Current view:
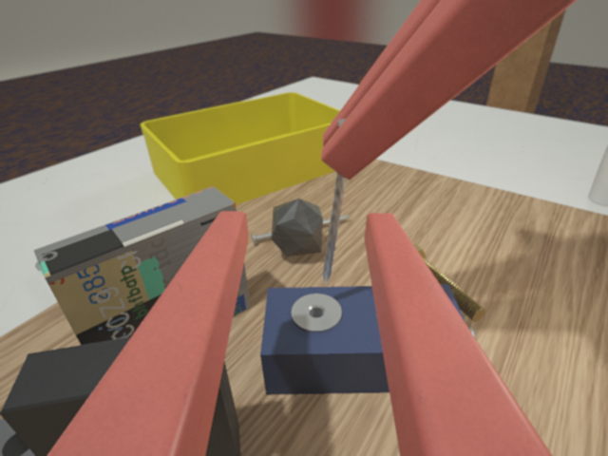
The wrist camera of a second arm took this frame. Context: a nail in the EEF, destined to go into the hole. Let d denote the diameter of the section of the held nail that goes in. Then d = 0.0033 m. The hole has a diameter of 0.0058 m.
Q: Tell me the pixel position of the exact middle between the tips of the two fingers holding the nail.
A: (333, 158)

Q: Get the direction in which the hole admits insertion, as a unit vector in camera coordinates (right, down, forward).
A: [0.02, 0.82, 0.57]

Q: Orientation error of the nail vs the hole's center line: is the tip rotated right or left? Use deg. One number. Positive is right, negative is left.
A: -6

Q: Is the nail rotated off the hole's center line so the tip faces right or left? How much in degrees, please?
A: left, 6 deg

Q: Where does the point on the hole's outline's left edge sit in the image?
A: (309, 311)

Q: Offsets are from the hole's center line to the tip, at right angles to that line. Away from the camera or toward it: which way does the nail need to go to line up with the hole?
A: toward

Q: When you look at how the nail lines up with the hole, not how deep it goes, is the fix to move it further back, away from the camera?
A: No

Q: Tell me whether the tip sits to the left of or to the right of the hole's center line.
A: right

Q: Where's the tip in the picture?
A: (325, 283)

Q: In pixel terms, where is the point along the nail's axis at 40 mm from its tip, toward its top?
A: (338, 196)

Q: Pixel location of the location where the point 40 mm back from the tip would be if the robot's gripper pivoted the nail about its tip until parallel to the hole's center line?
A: (325, 195)

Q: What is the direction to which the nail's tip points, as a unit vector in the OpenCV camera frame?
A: [-0.09, 0.81, 0.58]

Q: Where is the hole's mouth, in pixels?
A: (316, 311)
